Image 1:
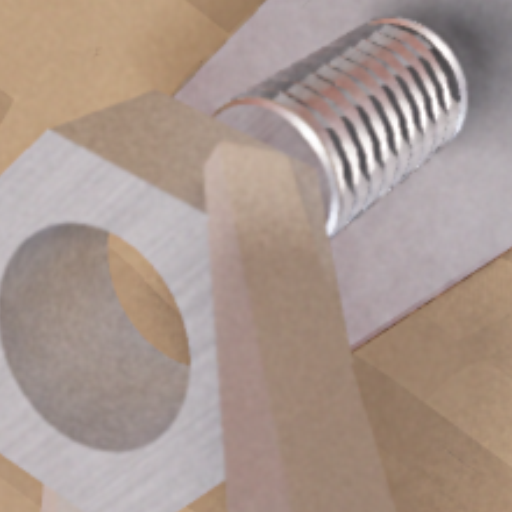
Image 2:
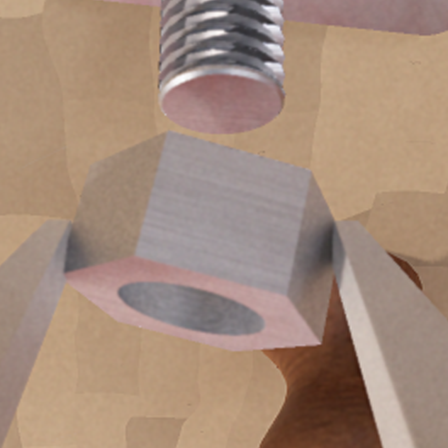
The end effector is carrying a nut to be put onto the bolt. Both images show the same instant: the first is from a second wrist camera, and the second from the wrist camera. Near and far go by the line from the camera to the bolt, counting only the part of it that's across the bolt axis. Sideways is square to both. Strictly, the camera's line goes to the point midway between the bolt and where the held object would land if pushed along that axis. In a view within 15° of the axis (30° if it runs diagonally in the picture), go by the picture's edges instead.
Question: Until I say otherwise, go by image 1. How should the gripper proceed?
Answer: Swing the nut's rear end 11.9 deg away from the camera, pivoting on its leading end. Move the nut 4 mm up in the image and 2 mm away from the camera. Then push it straight on.
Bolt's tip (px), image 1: x=263, y=180
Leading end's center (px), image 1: x=192, y=269
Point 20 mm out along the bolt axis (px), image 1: x=167, y=246
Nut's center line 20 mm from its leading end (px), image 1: x=91, y=336
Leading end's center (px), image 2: x=217, y=198
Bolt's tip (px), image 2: x=221, y=106
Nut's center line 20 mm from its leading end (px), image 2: x=191, y=308
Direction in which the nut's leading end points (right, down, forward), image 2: [0.22, -0.92, 0.32]
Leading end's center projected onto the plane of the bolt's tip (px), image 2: x=218, y=93
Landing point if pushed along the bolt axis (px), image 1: x=287, y=200
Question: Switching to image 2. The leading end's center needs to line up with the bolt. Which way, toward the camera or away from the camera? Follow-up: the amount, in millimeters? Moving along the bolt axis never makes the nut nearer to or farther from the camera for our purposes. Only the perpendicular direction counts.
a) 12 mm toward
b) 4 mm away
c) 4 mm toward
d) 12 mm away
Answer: b
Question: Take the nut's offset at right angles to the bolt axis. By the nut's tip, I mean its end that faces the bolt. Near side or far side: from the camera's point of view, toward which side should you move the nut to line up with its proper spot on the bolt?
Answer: Far side
